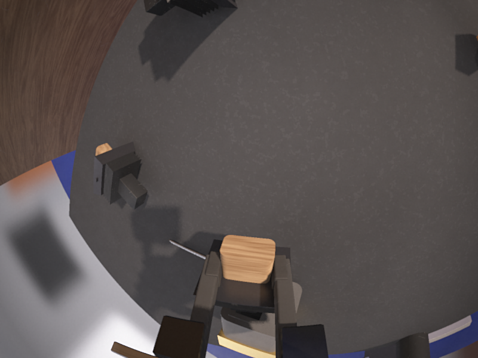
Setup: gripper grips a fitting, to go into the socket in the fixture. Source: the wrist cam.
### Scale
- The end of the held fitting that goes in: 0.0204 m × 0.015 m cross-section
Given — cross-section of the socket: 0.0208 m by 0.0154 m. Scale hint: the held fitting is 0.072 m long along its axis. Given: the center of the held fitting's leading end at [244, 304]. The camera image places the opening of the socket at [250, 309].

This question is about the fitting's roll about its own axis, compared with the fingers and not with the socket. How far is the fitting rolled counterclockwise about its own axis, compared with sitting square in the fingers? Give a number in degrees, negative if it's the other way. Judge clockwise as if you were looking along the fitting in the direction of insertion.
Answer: -5
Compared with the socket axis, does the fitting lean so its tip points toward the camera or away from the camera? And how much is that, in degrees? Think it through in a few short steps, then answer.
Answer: If it were straight, the fitting would be seen about 28° from end-on
It's seen about 25° from end-on
Its rear end leans 28 - 25 = 3° toward the camera, so its tip points away from the camera
Answer: Away, 3 degrees
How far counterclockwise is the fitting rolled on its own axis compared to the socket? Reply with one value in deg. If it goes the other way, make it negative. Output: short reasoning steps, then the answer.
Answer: Across its tip, its midline runs from [232, 302] to [256, 305]
Matched to the socket, that would run from [233, 300] to [256, 308]
So it's rolled about 14° counterclockwise
Answer: 14
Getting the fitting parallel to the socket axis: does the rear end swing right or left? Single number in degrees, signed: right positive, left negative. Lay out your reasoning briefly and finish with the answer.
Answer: Tip at [244, 304]
50 mm back along its center line: [246, 270]
If it were straight, that would be at [247, 267]
The difference has a component of 0.6 px left
At about 1.62 px/mm, that's 0.6 / 1.62 = 0.4 mm
Its rear end leans asin(0.4 / 50) = 0° that way
Answer: 0
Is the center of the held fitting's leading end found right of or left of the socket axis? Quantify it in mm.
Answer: Left, 5.2 mm
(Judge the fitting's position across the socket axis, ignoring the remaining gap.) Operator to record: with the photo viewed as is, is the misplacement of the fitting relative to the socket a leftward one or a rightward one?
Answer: Leftward
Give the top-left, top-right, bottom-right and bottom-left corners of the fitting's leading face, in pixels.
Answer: [234, 295], [257, 298], [255, 313], [231, 309]
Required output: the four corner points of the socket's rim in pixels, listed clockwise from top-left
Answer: [242, 298], [265, 305], [259, 320], [235, 312]
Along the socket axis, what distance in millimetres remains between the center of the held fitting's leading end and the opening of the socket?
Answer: 7.1 mm
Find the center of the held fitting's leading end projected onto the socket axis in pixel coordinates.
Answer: [251, 305]
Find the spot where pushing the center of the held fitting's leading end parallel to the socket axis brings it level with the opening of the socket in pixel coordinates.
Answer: [244, 307]
